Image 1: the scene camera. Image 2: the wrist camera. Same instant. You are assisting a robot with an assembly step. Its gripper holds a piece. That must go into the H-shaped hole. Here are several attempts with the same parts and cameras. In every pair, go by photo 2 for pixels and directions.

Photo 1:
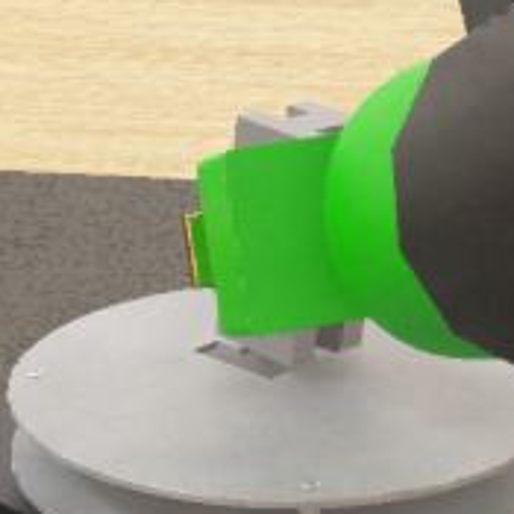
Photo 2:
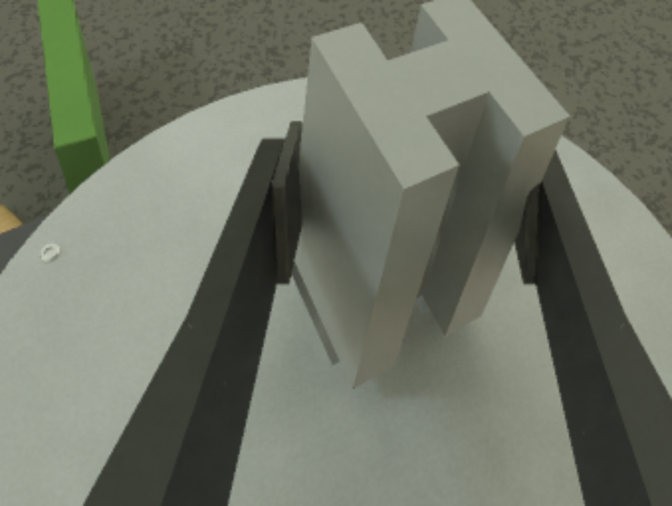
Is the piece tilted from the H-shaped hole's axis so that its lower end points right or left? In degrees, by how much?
left, 5 degrees
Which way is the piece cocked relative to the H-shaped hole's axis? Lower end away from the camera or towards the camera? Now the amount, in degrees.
away, 2 degrees
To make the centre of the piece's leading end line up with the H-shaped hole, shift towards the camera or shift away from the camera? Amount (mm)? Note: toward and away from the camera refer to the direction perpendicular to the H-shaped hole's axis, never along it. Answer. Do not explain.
away, 7.9 mm
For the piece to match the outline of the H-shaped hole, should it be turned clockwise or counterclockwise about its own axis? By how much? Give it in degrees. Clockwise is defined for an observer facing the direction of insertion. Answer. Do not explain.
clockwise, 1 degree
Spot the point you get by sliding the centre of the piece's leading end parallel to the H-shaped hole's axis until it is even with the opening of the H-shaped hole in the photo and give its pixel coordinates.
(382, 296)

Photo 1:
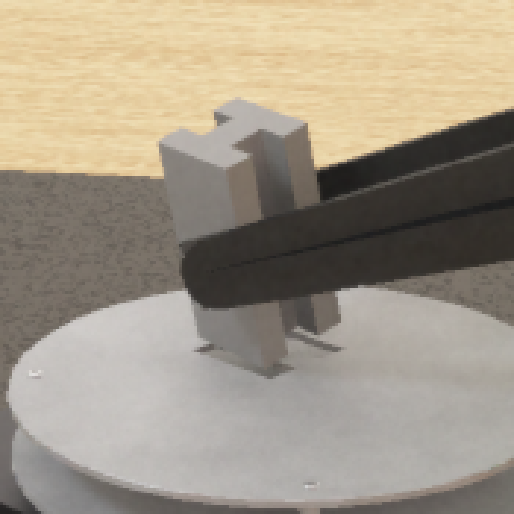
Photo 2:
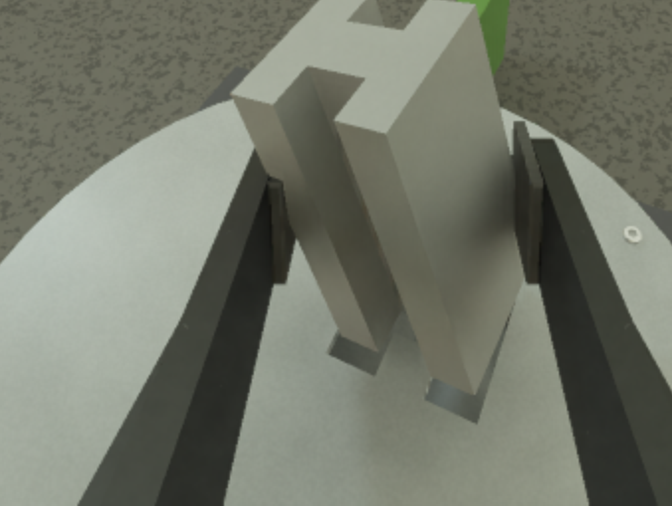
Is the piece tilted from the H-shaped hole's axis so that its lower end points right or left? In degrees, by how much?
right, 14 degrees
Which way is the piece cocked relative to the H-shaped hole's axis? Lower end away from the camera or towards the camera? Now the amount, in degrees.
towards, 4 degrees
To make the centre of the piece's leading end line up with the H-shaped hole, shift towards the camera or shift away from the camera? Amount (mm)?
towards, 0.6 mm
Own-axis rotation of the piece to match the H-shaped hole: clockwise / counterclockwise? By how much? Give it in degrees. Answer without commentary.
counterclockwise, 6 degrees
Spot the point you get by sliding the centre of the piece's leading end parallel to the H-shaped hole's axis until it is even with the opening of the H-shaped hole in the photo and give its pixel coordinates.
(438, 309)

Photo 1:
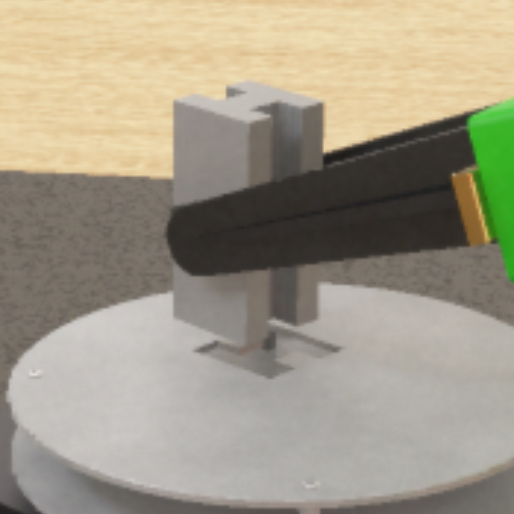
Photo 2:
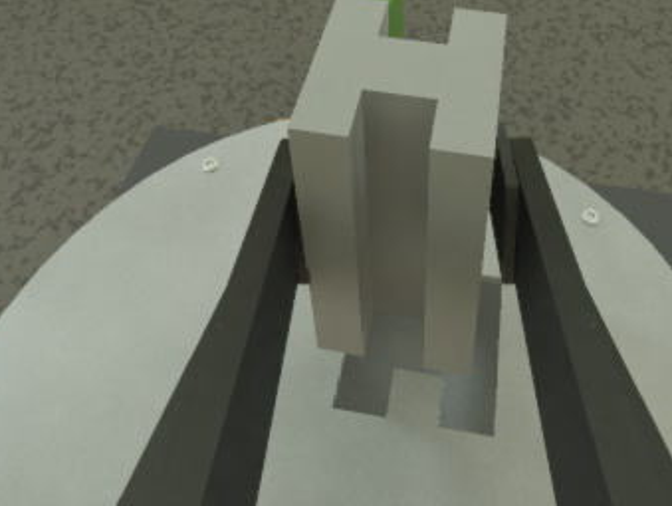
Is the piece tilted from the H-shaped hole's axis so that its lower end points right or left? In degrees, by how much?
0 degrees
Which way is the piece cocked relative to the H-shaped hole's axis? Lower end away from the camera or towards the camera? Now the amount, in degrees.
away, 1 degree
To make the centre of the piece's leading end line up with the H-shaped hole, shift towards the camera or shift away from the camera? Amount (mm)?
towards, 5.8 mm
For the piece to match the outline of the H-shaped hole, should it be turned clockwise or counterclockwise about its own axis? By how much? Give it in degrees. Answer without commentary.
counterclockwise, 1 degree
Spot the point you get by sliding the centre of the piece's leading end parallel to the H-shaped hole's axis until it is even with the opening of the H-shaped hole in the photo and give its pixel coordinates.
(406, 311)

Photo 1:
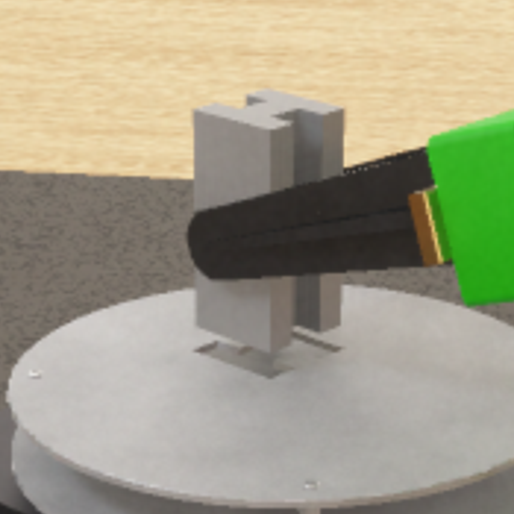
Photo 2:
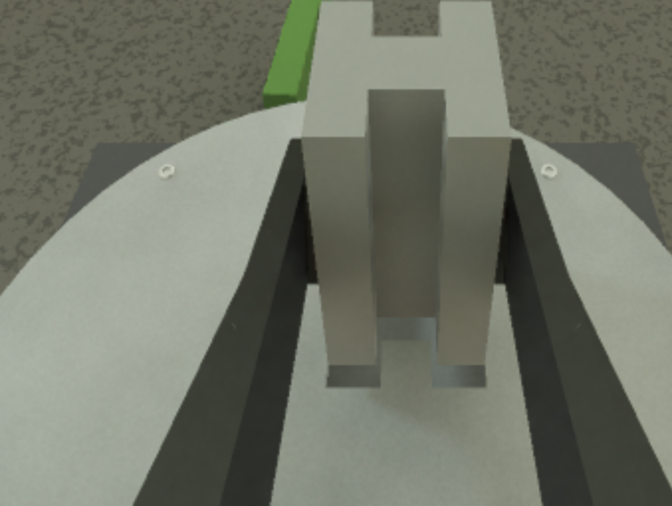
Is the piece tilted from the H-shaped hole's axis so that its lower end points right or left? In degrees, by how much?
0 degrees
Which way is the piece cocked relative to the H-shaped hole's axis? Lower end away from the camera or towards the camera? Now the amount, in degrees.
0 degrees
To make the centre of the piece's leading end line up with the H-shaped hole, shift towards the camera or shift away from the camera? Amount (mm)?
0.0 mm
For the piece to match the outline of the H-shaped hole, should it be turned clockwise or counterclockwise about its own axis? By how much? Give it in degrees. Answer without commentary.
0 degrees
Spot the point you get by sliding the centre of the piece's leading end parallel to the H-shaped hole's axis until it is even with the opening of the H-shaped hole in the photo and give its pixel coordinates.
(406, 307)

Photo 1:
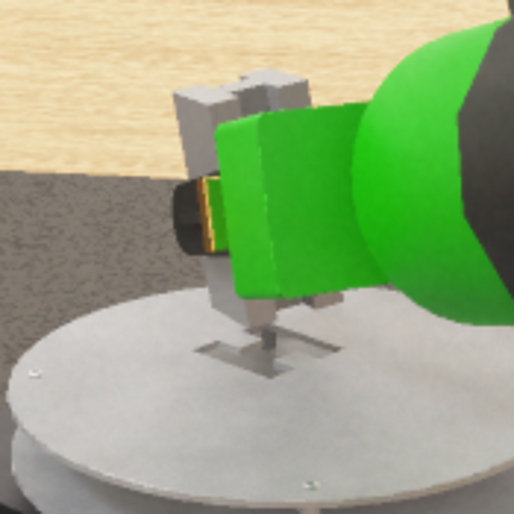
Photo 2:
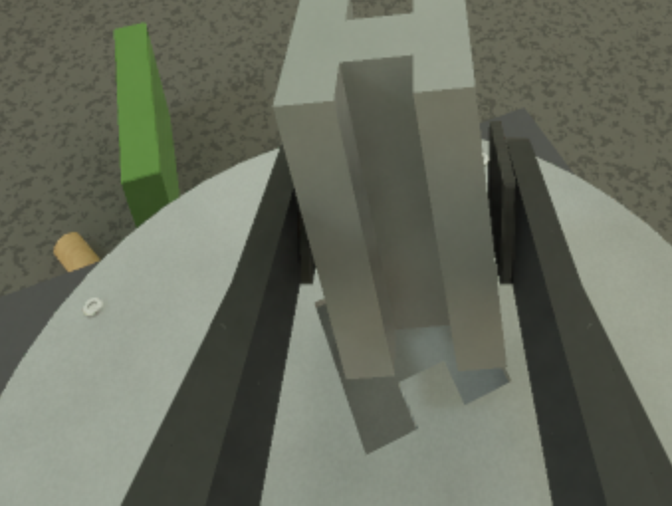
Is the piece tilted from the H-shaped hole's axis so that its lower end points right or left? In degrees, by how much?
right, 8 degrees
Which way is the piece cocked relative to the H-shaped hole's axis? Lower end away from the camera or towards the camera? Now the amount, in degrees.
towards, 7 degrees
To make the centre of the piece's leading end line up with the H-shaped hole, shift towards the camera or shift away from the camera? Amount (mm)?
towards, 1.5 mm
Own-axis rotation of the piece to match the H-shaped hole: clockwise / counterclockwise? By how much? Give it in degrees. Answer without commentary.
counterclockwise, 24 degrees
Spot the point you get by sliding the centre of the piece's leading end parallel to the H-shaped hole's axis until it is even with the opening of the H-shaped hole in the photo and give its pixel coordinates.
(424, 333)

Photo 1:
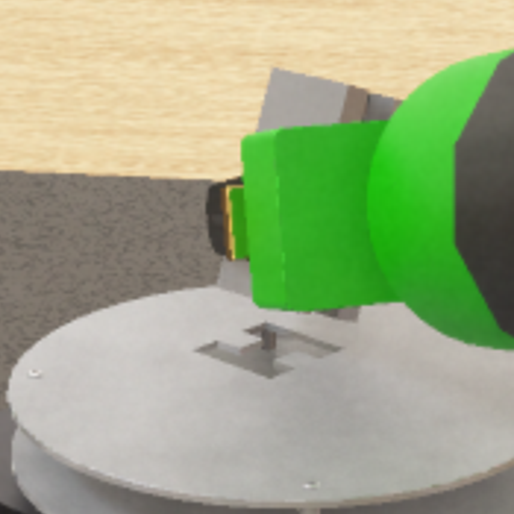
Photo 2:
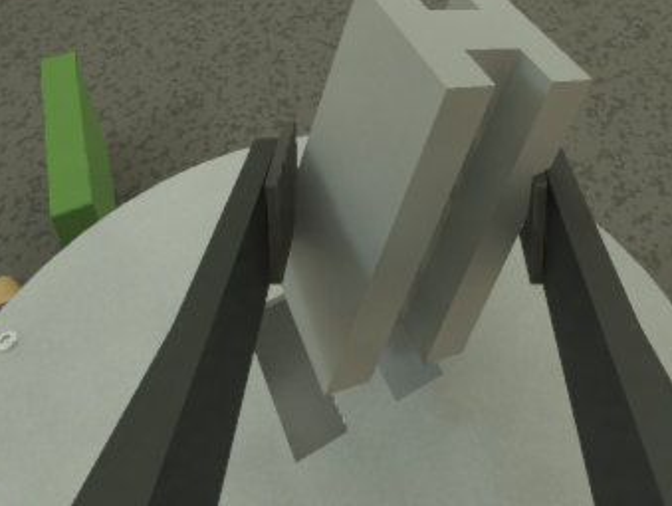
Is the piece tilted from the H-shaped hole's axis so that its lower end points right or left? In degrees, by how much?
left, 20 degrees
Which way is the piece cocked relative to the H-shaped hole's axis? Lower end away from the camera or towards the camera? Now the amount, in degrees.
towards, 8 degrees
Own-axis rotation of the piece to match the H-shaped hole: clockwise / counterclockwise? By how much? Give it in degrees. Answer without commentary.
counterclockwise, 2 degrees
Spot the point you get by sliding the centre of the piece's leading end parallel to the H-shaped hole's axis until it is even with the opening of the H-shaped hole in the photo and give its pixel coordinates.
(366, 339)
